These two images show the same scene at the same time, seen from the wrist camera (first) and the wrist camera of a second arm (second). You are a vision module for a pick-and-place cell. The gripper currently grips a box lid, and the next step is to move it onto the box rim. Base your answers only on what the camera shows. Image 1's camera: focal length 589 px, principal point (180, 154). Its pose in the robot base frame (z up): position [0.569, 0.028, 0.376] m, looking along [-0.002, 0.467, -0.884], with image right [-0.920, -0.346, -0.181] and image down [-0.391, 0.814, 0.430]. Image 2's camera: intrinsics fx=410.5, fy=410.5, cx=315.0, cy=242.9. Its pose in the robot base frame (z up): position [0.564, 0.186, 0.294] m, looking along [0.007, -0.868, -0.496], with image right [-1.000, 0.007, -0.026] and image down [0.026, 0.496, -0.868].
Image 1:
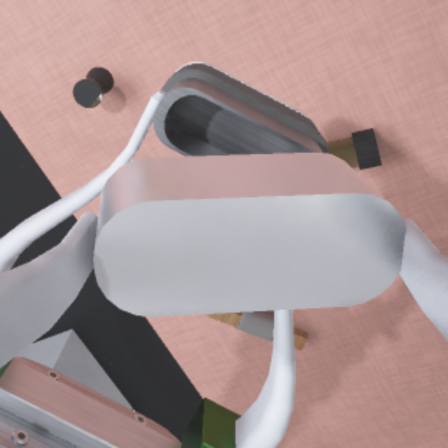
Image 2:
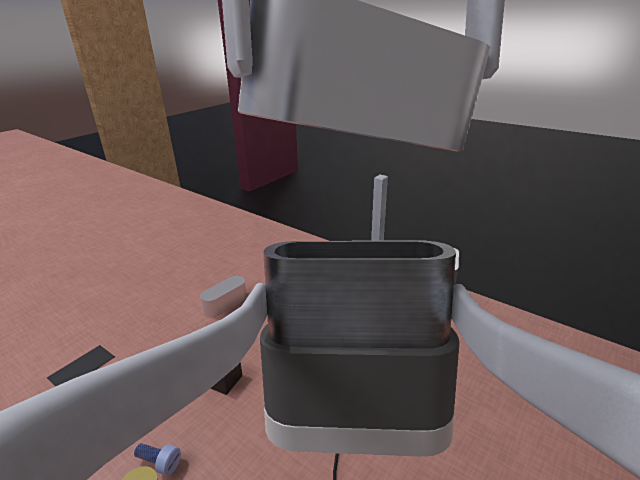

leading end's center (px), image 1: (231, 204)
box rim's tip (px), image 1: (243, 151)
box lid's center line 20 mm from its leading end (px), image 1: (249, 248)
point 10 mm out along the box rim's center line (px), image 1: (243, 160)
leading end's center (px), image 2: (357, 133)
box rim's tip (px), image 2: (357, 249)
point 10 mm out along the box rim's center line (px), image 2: (357, 212)
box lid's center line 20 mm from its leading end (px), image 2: (375, 40)
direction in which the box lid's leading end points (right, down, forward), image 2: [-0.17, 0.94, 0.29]
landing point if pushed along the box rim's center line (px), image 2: (357, 255)
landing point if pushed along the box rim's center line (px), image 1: (232, 169)

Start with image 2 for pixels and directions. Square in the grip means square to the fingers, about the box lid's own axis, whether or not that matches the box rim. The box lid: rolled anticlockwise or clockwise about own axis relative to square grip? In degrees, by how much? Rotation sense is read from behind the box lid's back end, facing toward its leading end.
clockwise, 0.5 deg

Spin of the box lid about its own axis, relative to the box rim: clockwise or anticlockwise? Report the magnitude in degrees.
anticlockwise, 27.4 deg

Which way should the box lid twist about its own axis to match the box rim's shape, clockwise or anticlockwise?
clockwise

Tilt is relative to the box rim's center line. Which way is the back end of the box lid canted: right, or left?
It's canted right.

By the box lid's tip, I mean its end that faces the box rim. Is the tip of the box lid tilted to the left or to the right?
The tip is tilted to the left.

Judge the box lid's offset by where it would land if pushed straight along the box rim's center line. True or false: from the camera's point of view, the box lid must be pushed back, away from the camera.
True

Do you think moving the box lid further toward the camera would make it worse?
Yes
